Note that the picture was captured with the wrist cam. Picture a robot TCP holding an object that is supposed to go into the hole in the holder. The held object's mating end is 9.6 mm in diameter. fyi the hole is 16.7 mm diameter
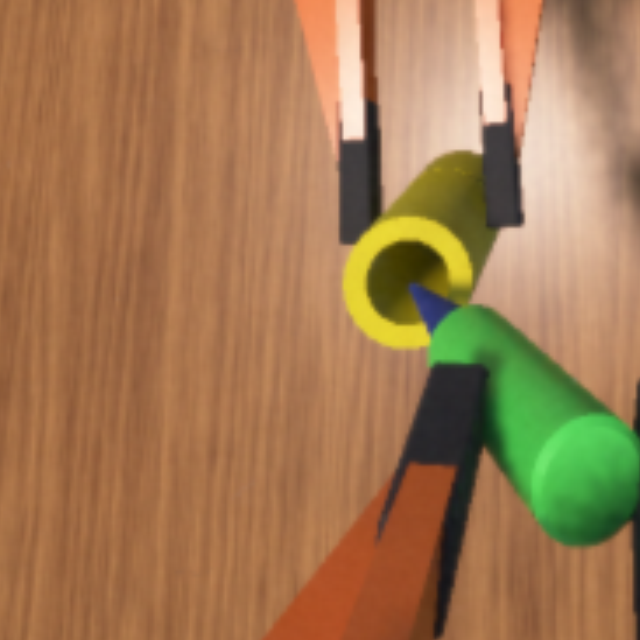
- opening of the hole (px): [407, 282]
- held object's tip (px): [414, 287]
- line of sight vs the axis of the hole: 19°

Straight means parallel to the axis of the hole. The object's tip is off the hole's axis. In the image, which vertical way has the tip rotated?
Down

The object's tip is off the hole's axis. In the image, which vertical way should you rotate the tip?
Up
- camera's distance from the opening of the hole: 23.3 cm
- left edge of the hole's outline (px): [365, 282]
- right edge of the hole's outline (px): [450, 282]

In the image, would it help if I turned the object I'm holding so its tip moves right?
Yes
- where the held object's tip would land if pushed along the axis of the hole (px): [417, 282]
